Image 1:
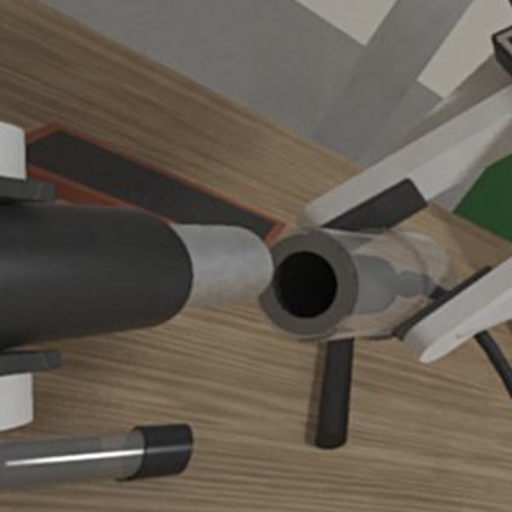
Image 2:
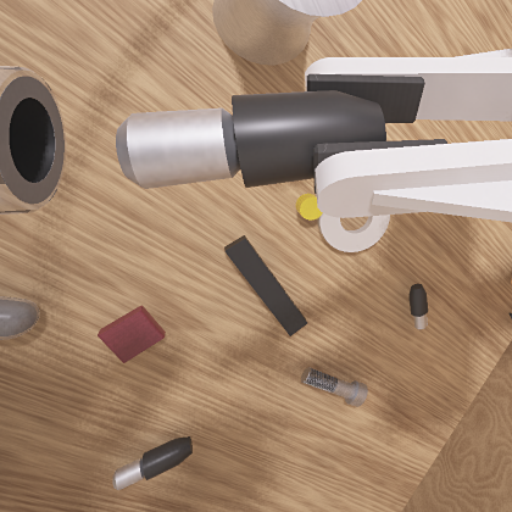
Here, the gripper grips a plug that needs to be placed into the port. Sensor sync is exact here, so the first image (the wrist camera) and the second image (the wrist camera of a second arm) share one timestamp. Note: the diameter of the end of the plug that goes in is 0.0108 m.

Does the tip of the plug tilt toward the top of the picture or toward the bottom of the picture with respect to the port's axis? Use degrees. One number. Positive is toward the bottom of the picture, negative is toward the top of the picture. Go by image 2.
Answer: 6
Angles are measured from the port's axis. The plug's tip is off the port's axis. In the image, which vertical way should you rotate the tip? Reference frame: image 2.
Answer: Up
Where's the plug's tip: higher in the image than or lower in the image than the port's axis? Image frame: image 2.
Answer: Lower
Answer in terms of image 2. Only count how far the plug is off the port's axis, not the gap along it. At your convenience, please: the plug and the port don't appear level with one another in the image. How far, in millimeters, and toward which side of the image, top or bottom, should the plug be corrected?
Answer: Toward the top, 2 mm
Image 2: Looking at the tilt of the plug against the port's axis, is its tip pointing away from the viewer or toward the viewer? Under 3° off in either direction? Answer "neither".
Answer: neither
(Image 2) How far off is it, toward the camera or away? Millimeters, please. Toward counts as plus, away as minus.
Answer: +3 mm
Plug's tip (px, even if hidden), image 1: (245, 263)
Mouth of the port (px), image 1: (305, 284)
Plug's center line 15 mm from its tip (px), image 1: (120, 269)
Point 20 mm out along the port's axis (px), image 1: (161, 285)
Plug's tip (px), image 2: (126, 152)
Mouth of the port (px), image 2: (33, 140)
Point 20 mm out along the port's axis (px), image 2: (208, 140)
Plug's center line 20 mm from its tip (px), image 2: (281, 138)
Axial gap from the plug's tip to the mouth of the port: 10 mm
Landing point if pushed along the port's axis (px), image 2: (22, 154)
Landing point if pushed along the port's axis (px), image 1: (309, 266)
